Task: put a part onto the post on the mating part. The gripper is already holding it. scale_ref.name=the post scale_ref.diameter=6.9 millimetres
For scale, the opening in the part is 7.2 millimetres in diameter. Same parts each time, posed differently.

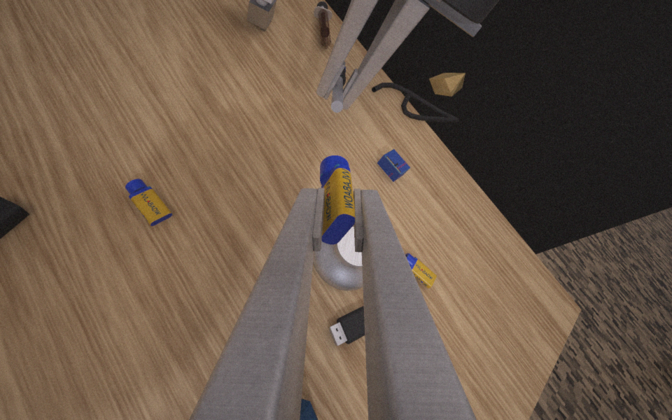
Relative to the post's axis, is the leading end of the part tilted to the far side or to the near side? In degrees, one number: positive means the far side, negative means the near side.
-5
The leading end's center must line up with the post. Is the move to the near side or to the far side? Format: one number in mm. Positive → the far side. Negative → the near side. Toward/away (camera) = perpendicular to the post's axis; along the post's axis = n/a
-1.5
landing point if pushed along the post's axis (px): (337, 109)

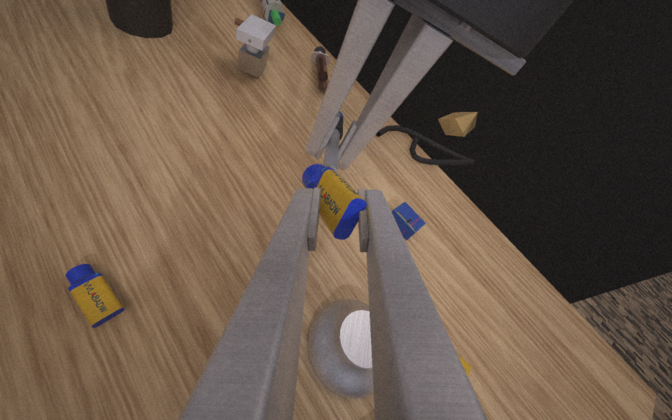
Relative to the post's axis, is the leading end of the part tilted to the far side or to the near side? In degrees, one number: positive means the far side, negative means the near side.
5
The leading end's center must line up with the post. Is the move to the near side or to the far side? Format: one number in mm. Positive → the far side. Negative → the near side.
-1.0
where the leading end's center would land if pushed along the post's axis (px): (316, 173)

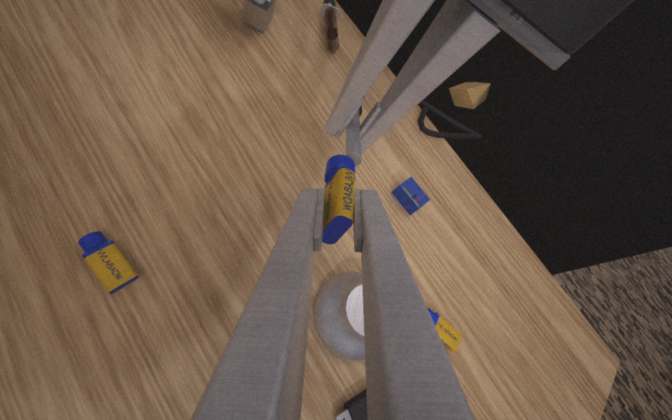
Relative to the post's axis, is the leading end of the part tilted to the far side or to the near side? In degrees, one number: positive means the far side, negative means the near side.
-5
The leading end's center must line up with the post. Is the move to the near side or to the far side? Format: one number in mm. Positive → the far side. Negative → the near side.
-0.7
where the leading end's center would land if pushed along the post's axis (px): (341, 160)
